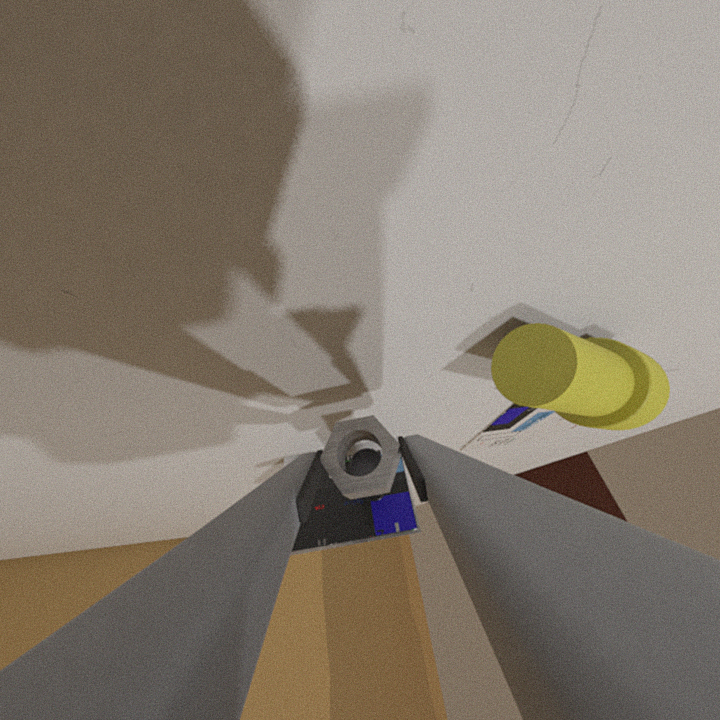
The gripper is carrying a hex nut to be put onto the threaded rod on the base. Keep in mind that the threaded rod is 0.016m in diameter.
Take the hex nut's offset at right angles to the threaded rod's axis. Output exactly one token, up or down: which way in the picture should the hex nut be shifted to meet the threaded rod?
up

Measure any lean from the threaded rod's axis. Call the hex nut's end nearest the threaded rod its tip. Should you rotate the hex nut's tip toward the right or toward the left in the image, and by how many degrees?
Toward the left, 4.4°

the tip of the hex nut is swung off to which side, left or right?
right

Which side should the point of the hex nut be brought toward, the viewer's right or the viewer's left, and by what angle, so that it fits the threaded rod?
The viewer's left, 4.4°
